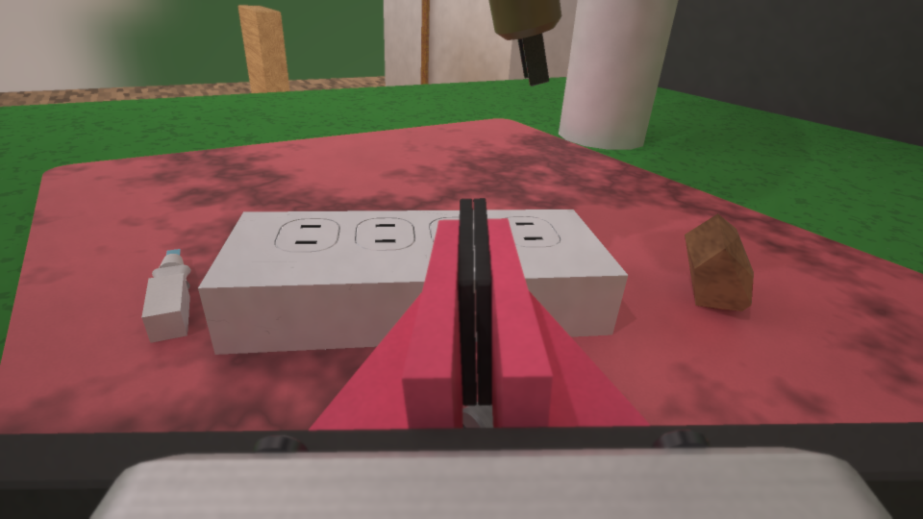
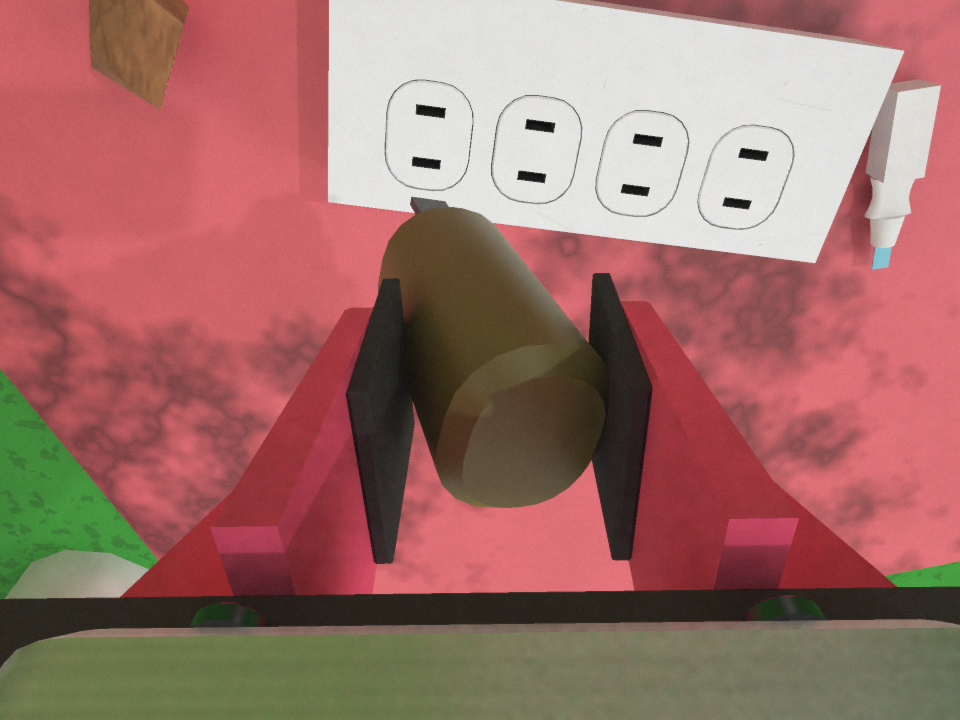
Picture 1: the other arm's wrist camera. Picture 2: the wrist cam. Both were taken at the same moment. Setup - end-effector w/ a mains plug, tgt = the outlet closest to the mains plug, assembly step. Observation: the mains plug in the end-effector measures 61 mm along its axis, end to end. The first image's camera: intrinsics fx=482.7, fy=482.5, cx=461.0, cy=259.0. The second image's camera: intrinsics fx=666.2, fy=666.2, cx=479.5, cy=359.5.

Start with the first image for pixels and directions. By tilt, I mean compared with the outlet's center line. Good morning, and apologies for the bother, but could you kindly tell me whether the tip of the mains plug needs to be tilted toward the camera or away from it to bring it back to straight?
Toward
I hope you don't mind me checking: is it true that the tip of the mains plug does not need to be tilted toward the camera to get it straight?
No
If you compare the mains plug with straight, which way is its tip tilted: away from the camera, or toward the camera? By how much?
Away from the camera, 5.0 degrees
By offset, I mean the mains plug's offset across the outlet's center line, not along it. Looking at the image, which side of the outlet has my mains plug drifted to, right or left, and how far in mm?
Left, 4 mm
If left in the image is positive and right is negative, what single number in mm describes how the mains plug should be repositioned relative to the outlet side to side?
-4 mm
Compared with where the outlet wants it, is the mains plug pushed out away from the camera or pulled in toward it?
Pushed out
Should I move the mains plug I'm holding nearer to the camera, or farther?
I should move it nearer.
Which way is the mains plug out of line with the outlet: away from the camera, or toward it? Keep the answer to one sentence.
It is out of line away from the camera.
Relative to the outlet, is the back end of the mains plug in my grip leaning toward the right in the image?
No
